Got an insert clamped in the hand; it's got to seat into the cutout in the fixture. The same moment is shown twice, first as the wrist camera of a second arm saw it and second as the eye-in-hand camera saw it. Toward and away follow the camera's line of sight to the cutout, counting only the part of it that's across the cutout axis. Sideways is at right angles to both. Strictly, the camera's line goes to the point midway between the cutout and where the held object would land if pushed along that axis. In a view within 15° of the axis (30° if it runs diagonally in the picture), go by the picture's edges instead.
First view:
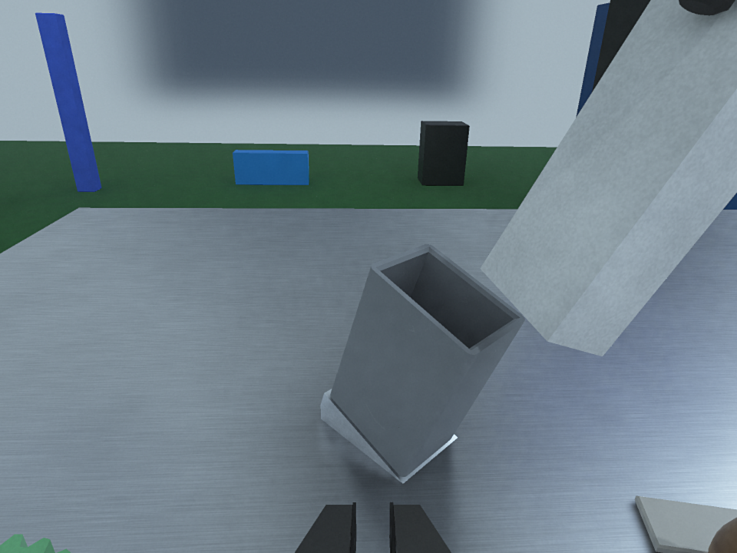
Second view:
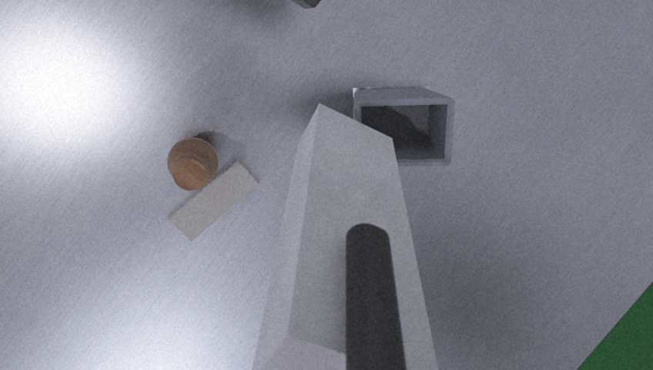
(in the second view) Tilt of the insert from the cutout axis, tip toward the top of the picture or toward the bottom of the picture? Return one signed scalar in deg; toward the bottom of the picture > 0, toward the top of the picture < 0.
-18
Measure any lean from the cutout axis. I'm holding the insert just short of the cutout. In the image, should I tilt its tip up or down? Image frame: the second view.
Down
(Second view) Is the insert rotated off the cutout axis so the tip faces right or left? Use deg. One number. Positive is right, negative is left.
-1
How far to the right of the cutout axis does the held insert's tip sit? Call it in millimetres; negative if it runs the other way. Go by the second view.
-23.0
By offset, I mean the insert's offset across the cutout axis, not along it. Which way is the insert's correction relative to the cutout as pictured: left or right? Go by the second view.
Right
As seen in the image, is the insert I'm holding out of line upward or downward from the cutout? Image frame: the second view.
downward
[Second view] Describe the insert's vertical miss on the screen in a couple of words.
Too far down
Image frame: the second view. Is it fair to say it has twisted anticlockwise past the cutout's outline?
No
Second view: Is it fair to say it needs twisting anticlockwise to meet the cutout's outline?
Yes
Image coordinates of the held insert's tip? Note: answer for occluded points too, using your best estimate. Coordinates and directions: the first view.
[537, 309]
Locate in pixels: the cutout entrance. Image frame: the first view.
[447, 292]
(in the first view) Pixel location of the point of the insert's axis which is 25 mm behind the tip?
[601, 219]
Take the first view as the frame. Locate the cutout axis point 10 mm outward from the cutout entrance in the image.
[460, 264]
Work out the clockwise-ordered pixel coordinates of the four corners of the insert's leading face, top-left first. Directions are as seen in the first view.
[480, 268], [529, 285], [602, 356], [547, 341]
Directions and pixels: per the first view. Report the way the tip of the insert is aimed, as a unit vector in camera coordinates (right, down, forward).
[-0.44, 0.82, 0.37]
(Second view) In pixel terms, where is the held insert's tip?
[344, 140]
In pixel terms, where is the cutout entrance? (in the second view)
[403, 133]
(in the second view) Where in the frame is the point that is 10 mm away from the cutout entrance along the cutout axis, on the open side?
[406, 138]
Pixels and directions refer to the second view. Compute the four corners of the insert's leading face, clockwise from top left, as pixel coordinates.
[319, 103], [392, 138], [367, 174], [298, 143]
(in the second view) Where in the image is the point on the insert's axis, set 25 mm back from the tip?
[344, 179]
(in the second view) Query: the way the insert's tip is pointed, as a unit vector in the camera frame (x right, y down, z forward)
[0.04, -0.57, 0.82]
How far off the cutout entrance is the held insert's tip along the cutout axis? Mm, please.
13.2 mm
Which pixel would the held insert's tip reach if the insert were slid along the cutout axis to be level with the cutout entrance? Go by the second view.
[345, 134]
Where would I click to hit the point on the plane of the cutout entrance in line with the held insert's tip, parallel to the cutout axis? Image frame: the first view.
[513, 346]
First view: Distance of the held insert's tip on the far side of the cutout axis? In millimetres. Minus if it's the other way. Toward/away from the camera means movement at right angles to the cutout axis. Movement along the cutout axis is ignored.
-7.5
